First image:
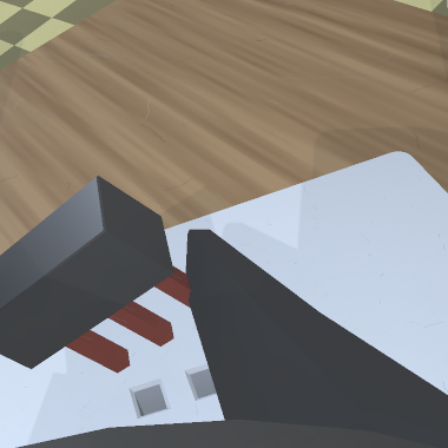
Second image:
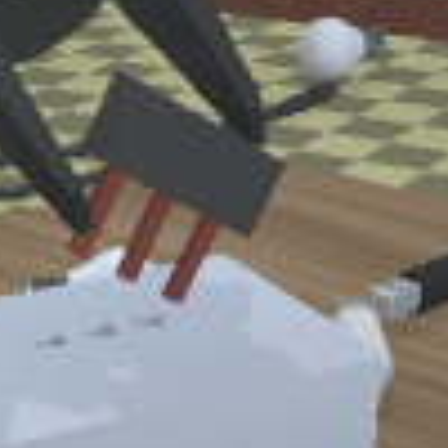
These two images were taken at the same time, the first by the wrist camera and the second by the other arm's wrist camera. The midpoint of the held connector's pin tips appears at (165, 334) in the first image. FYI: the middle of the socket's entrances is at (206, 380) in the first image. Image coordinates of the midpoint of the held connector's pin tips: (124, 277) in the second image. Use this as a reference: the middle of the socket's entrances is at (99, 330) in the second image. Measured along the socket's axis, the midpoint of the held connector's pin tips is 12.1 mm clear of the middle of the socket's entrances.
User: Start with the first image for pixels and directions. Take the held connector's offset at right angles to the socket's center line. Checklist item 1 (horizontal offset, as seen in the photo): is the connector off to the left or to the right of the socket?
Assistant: Left
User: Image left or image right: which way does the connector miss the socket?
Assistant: Image left
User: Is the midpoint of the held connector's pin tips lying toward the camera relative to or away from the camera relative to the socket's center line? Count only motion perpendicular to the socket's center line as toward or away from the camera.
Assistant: away
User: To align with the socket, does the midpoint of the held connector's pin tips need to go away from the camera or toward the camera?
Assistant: toward
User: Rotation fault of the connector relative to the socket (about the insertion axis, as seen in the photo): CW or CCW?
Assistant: CW
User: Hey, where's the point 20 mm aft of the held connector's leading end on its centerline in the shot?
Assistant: (91, 293)
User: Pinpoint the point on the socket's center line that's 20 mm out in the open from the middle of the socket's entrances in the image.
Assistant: (185, 320)
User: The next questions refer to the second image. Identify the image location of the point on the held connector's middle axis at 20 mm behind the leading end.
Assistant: (168, 188)
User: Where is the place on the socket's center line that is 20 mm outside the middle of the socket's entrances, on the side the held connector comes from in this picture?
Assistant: (95, 237)
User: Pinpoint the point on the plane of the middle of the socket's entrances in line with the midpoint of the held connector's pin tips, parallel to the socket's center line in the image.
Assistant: (126, 332)
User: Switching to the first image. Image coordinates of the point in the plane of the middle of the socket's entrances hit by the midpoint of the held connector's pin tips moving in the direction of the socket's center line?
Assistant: (178, 369)
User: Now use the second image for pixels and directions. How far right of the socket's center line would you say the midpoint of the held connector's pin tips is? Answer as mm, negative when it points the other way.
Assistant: 5.8
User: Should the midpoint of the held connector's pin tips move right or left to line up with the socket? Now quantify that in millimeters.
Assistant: left, 5.8 mm
